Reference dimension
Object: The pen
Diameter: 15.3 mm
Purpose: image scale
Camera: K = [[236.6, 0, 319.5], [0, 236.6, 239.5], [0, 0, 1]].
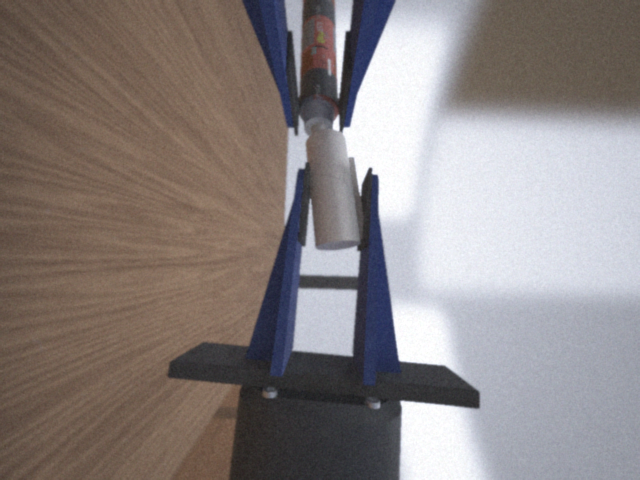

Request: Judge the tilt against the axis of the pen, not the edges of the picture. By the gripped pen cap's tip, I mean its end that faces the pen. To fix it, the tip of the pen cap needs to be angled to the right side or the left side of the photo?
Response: It needs to be angled to the right side.

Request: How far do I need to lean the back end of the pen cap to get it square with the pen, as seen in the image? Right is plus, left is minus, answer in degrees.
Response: -5°

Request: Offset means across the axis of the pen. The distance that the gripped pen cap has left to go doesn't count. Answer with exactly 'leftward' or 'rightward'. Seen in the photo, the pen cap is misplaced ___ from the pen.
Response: rightward

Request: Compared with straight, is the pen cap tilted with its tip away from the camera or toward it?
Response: It's tilted with its tip toward the camera.

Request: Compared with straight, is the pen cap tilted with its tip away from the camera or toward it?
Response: It's tilted with its tip toward the camera.

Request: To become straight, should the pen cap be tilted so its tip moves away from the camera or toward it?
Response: It should be tilted so its tip moves away from the camera.

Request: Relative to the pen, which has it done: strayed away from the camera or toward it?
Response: toward

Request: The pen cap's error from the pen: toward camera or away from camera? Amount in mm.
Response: Toward camera, 1.1 mm.
